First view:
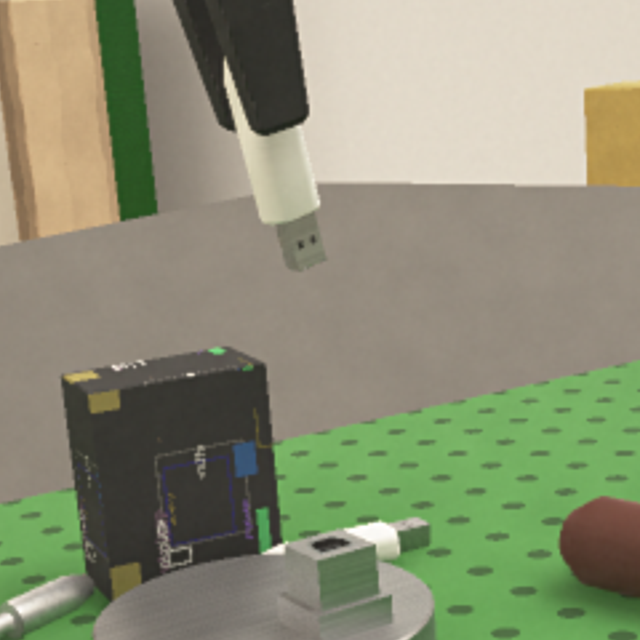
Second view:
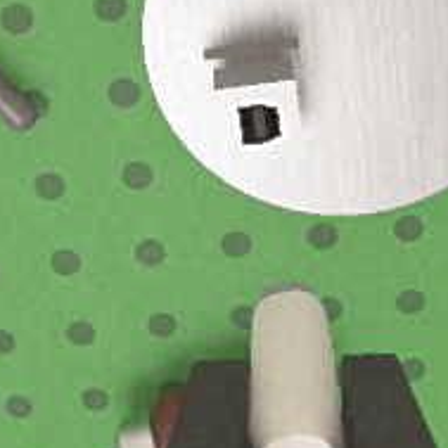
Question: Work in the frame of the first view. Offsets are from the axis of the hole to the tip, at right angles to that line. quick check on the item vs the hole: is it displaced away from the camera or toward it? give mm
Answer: away from the camera, 2.4 mm

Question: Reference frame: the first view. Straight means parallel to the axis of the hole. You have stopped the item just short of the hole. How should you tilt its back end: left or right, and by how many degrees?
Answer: Right, 9.3°

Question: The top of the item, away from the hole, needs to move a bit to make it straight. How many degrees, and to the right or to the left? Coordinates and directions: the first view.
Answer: 9.3° to the right

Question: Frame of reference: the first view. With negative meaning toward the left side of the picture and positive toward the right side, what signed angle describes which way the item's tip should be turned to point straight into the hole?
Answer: -9.3°

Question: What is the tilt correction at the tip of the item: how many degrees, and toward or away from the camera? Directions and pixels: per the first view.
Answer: 6.2° toward the camera

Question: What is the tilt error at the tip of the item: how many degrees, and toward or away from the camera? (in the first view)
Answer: 6.2° away from the camera
